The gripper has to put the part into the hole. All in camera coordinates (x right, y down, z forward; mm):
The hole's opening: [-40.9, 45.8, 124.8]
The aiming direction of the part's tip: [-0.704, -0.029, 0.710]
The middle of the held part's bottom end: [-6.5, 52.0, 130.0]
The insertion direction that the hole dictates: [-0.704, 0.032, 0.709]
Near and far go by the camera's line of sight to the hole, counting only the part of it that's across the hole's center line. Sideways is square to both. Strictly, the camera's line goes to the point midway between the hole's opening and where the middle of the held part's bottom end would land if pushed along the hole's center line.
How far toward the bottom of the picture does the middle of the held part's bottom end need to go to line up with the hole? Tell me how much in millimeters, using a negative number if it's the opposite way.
9
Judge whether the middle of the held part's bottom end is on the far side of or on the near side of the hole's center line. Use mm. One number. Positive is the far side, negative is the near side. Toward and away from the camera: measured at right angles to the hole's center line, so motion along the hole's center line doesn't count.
27
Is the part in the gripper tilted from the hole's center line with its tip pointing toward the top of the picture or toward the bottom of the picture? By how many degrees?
Up, 3°
